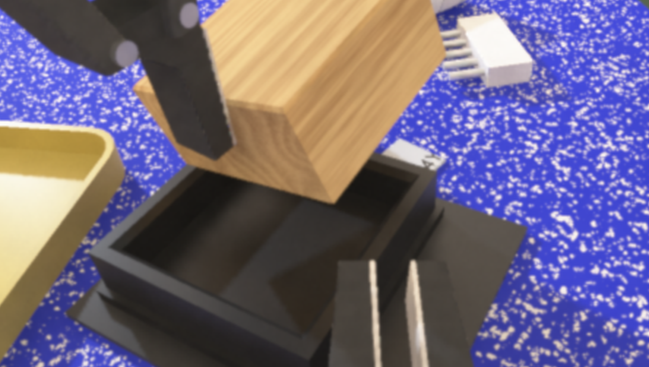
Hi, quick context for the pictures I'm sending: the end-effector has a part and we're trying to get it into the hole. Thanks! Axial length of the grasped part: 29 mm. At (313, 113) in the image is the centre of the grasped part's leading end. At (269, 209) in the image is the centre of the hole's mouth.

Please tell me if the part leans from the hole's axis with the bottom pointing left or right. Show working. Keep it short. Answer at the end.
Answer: Bottom at (313, 113)
20 mm back along its center line: (284, 55)
If it were straight, that would be at (306, 50)
The difference has a component of 21.9 px left
At about 3.85 px/mm, that's 21.9 / 3.85 = 5.7 mm
Its upper end leans asin(5.7 / 20) = 17° that way, so its bottom points right
Answer: Right

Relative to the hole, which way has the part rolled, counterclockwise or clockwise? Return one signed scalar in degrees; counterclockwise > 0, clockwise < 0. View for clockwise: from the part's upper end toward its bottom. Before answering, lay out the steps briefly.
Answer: Across its bottom, its midline runs from (255, 181) to (364, 54)
Matched to the hole, that would run from (262, 182) to (357, 54)
So it's rolled about 6° clockwise
Answer: -6

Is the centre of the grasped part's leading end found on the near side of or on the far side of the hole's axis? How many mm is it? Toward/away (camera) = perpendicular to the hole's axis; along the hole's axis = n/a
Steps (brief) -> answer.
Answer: Bottom at (313, 113), hole at (269, 209)
Gap along the axis ≈ 14.5 mm
Pushed straight in, it lands at (318, 153)
Its miss has a component of 48.0 px to the far side
Scale that way ≈ 2.31 px/mm
Offset = 48.0 / 2.31 = 20.8 mm
Answer: 20.8 mm to the far side
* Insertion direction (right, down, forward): [0.07, 0.74, 0.67]
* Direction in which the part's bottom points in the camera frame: [0.36, 0.68, 0.64]
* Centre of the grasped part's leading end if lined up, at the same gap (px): (261, 169)
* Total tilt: 17°
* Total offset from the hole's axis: 26.4 mm
